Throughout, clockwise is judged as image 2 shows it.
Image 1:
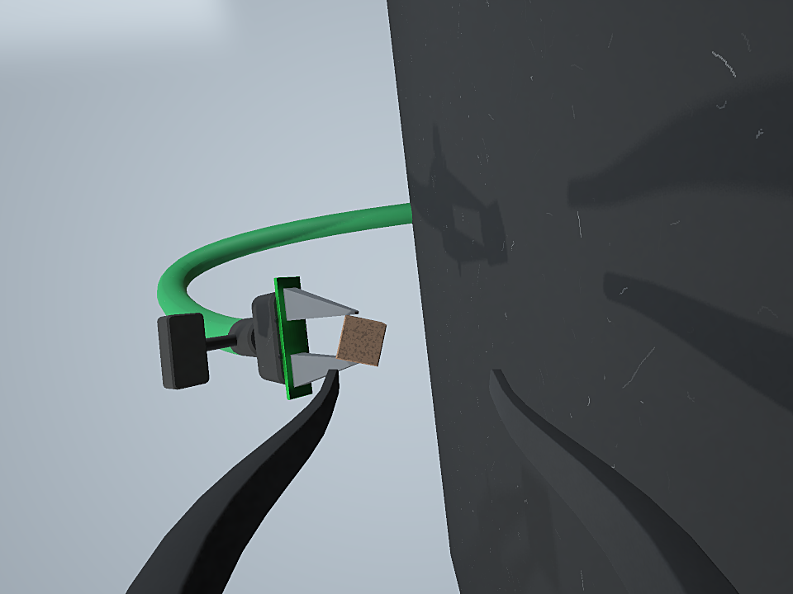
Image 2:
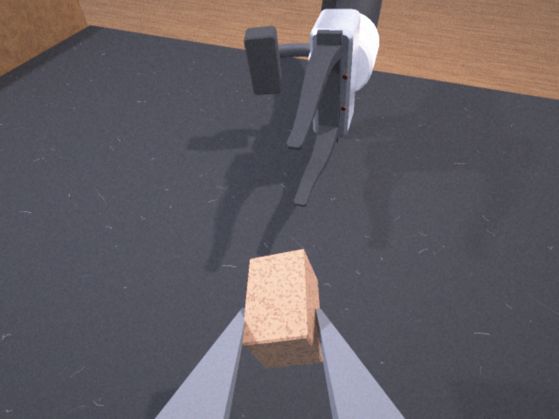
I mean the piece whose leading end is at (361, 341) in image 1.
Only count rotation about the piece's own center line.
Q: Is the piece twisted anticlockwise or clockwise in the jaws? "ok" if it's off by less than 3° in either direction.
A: Anticlockwise
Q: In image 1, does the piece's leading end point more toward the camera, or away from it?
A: Toward
